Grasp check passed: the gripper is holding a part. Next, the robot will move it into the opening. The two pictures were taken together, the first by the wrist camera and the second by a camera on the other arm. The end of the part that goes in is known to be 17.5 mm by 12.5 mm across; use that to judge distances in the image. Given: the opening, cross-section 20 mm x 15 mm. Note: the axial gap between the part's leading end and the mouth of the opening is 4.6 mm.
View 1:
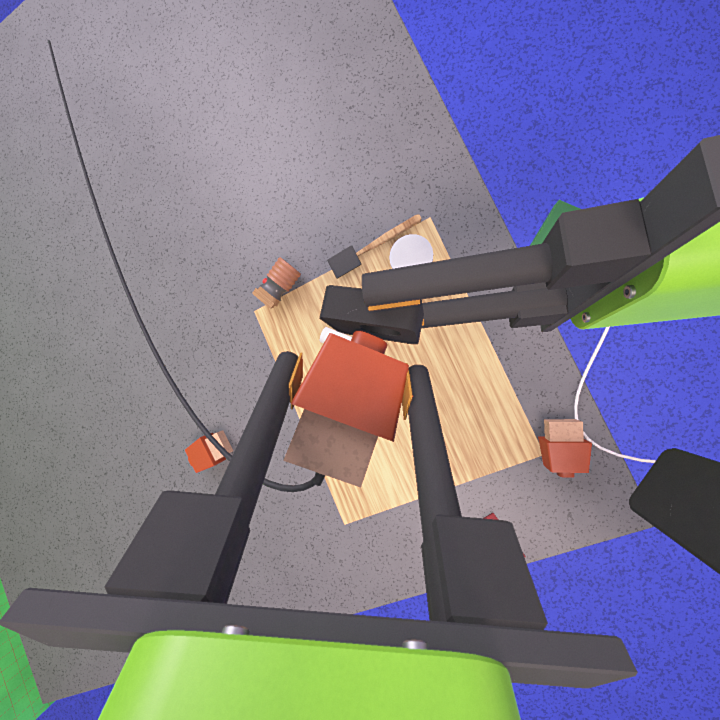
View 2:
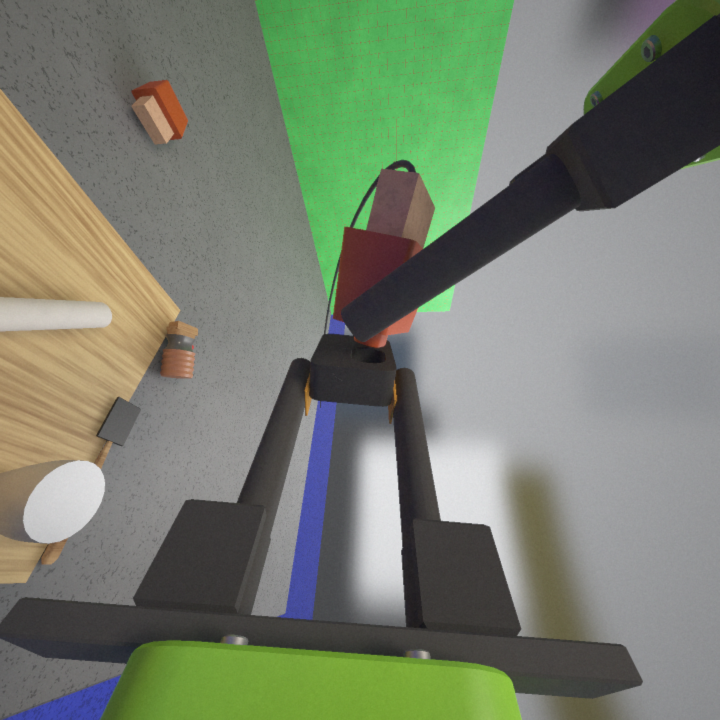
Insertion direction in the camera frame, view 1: [0.20, -0.98, 0.09]
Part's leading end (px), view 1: x=370, y=338
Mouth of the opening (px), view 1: x=379, y=330
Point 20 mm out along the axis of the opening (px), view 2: x=373, y=310
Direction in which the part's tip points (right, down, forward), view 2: [-0.25, 0.94, 0.23]
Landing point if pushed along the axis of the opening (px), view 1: x=372, y=329
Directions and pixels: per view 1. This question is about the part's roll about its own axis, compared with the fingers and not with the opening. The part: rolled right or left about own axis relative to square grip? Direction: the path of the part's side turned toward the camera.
Right
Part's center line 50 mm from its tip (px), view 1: x=333, y=438
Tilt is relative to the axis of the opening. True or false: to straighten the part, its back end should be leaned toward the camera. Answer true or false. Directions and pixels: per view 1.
false
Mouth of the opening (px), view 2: x=368, y=354
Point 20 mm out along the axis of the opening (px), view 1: x=371, y=370
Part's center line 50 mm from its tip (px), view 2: x=400, y=228
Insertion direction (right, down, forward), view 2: [-0.10, 0.93, 0.35]
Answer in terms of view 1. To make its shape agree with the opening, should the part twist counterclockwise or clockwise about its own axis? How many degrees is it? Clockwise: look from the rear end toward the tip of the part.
Counterclockwise, 24 degrees
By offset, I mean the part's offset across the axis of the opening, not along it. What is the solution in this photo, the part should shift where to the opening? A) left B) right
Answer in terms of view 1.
B
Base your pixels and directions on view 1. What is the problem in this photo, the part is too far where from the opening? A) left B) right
A
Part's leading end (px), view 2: x=369, y=342
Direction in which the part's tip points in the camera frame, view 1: [0.34, -0.92, 0.21]
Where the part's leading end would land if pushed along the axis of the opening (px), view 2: x=368, y=352
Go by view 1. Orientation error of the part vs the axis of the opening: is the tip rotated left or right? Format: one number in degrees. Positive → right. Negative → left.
8
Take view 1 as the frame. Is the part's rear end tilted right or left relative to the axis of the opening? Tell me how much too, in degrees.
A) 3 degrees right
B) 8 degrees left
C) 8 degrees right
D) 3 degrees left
B
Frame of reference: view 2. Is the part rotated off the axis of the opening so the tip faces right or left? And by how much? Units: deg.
Left, 9 degrees
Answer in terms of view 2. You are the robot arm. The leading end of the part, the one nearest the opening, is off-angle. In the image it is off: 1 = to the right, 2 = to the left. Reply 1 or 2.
2
